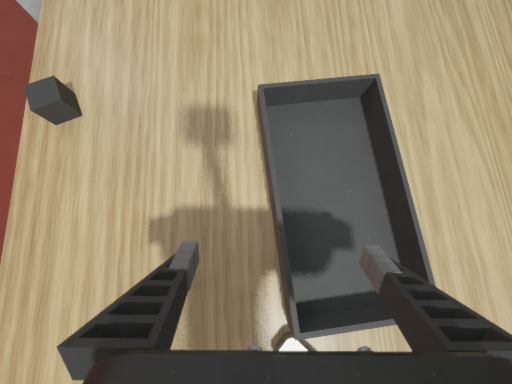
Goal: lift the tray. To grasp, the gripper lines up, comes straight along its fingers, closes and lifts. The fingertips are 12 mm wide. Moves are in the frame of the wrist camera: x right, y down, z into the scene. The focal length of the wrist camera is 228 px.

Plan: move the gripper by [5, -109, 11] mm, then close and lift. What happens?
The fingers miss it, and close on air.

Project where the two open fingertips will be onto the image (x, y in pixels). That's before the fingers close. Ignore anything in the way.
[211, 79] and [361, 85]

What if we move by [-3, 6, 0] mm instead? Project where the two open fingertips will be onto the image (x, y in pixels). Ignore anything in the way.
[194, 261] and [356, 264]

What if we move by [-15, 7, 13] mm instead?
[181, 256] and [329, 259]
